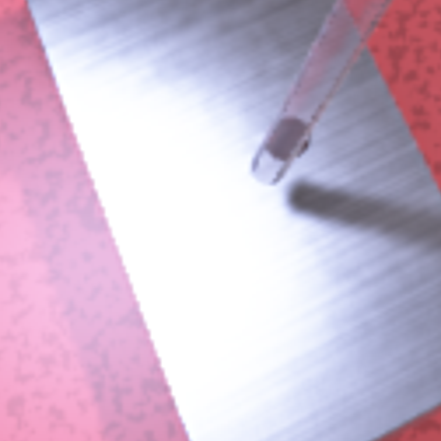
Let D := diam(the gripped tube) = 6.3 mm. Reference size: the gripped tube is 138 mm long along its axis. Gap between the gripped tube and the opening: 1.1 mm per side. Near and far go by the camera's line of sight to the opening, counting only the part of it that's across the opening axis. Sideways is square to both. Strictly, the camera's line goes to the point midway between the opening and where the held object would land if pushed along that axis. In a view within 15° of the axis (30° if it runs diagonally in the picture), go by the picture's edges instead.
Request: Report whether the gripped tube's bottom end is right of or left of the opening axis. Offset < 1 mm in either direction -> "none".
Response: Left

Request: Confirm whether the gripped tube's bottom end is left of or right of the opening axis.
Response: Left

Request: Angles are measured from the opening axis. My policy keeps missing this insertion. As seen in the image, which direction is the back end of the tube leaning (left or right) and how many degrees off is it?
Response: Right, 19 degrees

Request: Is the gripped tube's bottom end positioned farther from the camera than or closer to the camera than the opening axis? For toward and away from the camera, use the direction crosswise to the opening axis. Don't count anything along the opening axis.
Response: Closer

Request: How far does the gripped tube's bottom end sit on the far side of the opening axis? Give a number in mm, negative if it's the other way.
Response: -6.8

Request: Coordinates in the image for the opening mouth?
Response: x=287, y=138

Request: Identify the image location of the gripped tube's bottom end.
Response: x=268, y=168

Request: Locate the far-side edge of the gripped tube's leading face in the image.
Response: x=260, y=152

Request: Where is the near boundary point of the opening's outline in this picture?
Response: x=298, y=157

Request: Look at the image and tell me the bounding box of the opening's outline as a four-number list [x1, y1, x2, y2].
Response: [264, 116, 310, 160]

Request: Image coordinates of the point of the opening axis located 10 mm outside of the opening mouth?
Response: x=276, y=119

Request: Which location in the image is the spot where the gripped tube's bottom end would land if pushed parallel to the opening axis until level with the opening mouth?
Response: x=278, y=184

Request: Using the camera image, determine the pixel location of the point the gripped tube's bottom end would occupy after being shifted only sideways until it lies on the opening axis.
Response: x=277, y=120
